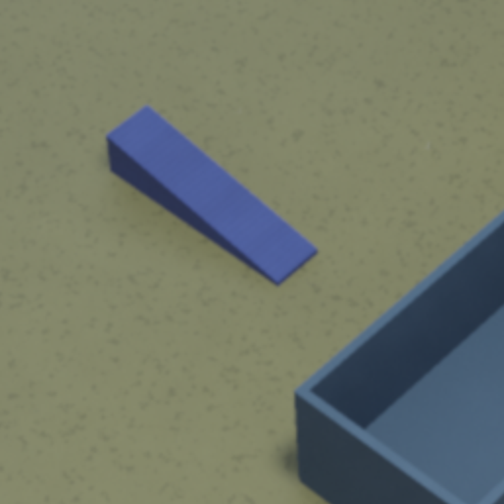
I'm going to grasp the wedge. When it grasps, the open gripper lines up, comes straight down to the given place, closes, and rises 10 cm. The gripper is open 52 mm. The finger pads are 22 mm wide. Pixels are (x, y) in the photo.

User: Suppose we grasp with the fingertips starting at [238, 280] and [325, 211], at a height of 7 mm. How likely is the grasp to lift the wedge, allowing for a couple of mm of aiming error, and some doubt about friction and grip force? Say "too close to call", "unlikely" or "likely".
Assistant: too close to call
